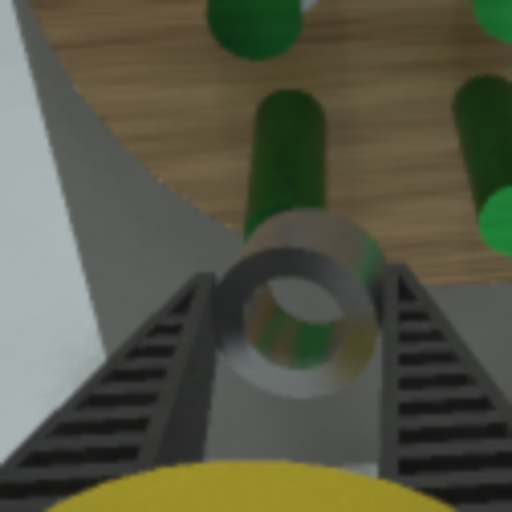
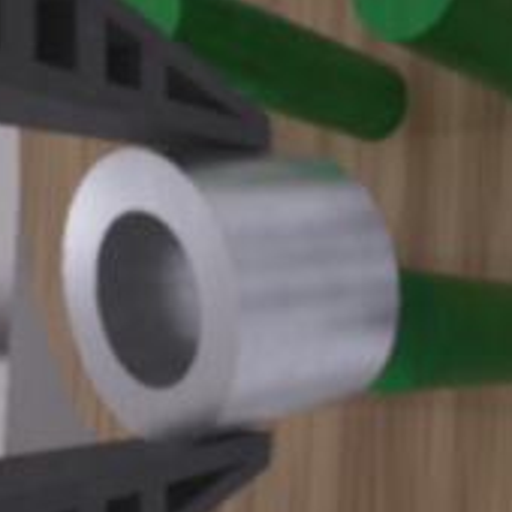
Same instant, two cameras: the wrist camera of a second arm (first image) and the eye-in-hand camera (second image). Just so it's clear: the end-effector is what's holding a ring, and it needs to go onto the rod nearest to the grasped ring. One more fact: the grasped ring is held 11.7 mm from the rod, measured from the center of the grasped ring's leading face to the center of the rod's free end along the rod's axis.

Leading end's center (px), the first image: (315, 280)
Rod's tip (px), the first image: (286, 240)
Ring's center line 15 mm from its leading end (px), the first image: (294, 324)
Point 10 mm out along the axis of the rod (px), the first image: (284, 275)
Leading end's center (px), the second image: (310, 278)
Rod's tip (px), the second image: (388, 329)
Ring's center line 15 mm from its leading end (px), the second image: (146, 300)
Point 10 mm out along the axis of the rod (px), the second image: (320, 328)
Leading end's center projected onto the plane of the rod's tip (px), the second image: (391, 286)
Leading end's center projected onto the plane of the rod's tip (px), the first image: (314, 239)
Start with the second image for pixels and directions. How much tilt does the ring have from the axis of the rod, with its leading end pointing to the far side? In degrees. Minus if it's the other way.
-10
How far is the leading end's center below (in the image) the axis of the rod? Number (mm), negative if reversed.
-4.6
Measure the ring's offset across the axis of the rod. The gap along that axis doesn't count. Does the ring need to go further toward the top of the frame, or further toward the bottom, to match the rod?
Further toward the bottom
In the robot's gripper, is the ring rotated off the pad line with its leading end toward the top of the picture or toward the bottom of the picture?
Up
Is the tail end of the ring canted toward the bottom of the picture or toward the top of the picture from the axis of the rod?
Down
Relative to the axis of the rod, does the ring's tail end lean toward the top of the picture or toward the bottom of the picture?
Down
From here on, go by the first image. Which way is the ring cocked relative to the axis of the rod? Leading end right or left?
Right
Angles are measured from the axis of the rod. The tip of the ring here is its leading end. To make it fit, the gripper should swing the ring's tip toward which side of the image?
Left
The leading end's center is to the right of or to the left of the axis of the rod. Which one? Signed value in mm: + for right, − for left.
4.6
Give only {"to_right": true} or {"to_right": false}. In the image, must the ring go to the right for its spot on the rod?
{"to_right": false}
